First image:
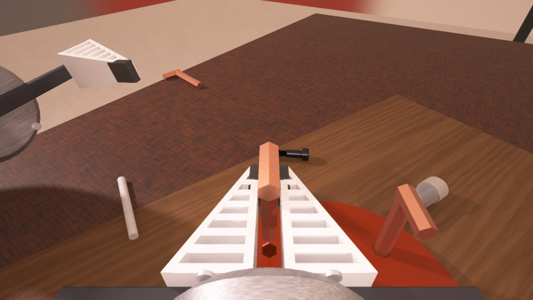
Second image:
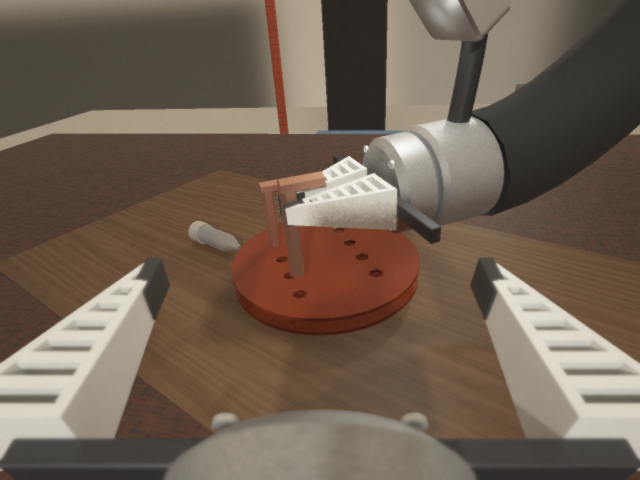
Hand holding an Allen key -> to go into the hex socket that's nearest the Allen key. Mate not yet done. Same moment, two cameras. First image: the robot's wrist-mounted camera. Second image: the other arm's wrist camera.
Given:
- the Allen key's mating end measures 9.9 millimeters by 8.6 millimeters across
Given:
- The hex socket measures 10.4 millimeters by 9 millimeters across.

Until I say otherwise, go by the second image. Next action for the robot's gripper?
It's lined up and straight, so guide it straight in.
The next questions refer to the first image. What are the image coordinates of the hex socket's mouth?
(269, 249)
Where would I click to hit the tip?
(269, 235)
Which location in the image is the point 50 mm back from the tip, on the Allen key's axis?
(269, 176)
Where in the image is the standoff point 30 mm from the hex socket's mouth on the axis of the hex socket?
(269, 221)
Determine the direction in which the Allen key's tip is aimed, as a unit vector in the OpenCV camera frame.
[0.00, 0.77, 0.63]
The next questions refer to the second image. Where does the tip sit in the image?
(297, 274)
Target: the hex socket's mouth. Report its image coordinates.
(299, 293)
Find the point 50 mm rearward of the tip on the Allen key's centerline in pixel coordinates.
(289, 205)
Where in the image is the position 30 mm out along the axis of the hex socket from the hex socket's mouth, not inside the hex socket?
(295, 255)
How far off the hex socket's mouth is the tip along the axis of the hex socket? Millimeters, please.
16 mm
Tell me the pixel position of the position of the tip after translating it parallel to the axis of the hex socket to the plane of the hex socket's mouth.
(299, 293)
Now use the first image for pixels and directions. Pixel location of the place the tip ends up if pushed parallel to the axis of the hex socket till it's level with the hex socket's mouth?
(269, 249)
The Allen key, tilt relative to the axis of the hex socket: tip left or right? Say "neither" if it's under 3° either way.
neither
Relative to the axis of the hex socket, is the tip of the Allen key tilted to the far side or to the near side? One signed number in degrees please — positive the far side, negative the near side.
0
